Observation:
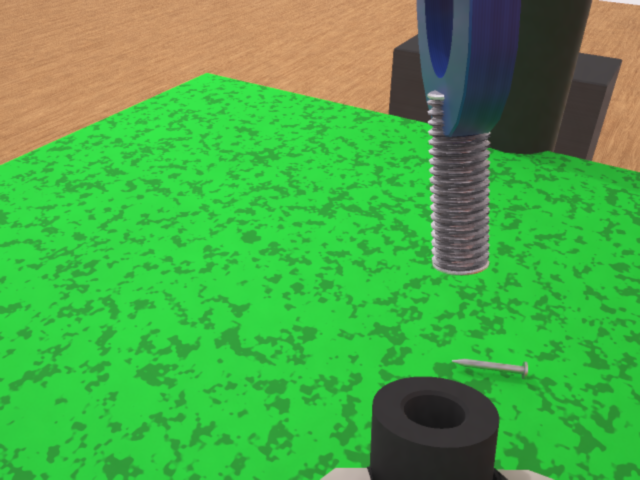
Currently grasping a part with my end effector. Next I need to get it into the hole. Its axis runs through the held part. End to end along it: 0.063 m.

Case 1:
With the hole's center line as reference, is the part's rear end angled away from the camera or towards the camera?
Towards

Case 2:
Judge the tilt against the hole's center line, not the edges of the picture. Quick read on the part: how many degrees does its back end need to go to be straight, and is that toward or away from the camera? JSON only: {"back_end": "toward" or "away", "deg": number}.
{"back_end": "away", "deg": 4}

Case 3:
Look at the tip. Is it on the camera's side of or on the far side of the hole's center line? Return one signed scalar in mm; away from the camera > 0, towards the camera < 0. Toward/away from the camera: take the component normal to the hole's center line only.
5

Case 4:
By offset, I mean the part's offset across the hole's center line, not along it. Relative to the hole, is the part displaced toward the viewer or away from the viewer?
Away from the viewer

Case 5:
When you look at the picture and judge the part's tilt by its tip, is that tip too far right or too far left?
The tip is too far right.

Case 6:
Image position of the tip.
[460, 265]

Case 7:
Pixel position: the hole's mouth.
[434, 408]

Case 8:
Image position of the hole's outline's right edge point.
[465, 412]

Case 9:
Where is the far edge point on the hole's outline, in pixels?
[436, 392]

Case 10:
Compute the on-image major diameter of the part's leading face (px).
56 px

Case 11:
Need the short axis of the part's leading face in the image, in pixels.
21 px

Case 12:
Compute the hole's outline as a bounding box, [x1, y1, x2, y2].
[403, 392, 465, 426]

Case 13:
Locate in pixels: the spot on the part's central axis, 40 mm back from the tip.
[457, 22]

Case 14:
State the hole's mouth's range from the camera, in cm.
11.3 cm

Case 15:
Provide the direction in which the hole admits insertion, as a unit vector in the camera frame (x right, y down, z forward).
[-0.01, 0.95, 0.30]

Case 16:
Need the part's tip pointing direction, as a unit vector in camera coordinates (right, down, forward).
[0.10, 0.93, 0.35]

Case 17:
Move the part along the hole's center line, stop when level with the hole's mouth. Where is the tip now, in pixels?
[449, 396]
